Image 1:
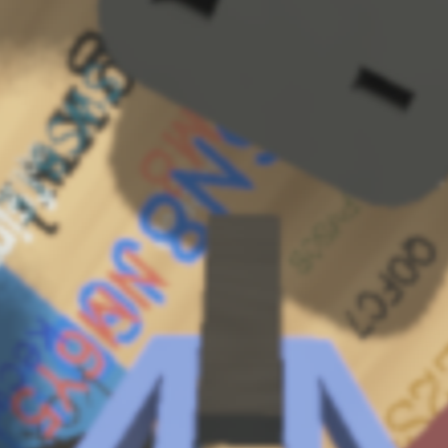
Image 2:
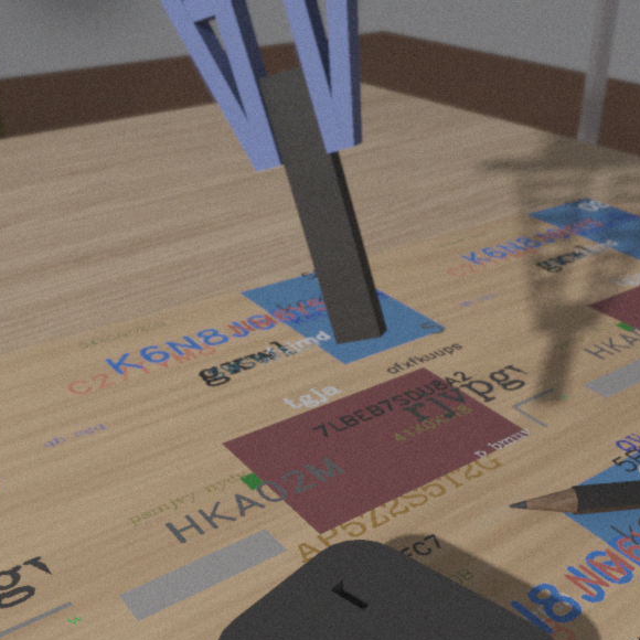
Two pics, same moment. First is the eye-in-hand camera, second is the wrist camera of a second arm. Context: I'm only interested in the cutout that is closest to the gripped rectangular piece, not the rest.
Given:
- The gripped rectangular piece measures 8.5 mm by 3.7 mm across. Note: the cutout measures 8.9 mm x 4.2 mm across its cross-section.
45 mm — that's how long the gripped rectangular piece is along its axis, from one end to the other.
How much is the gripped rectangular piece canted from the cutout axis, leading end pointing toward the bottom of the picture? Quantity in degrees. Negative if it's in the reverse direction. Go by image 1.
-8
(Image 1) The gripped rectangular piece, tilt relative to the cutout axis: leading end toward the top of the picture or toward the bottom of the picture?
up
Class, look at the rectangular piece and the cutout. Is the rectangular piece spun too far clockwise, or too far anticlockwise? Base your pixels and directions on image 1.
anticlockwise
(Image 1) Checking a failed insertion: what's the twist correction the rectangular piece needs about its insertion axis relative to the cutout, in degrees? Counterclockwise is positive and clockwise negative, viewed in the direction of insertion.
-20°
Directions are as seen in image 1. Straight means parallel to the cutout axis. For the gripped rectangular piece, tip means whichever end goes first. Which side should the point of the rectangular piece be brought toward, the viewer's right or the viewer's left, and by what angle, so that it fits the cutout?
The viewer's right, 19°
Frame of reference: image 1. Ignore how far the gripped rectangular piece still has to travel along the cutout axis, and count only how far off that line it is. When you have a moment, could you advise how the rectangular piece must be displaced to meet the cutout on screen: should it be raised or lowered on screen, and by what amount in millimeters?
Raised, 3 mm
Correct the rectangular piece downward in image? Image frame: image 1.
No
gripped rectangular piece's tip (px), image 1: [243, 228]
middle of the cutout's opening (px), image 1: [382, 91]
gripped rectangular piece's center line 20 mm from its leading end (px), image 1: [242, 307]
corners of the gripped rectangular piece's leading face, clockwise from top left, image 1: [207, 213], [280, 215], [279, 243], [207, 242]
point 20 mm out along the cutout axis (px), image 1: [341, 123]
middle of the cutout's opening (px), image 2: [353, 594]
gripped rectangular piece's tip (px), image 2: [362, 337]
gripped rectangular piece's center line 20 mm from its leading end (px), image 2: [330, 226]
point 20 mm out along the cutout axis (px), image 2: [354, 519]
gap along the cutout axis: 59 mm
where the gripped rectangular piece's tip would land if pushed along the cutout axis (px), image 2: [357, 583]
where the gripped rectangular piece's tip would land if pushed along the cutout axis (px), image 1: [382, 114]
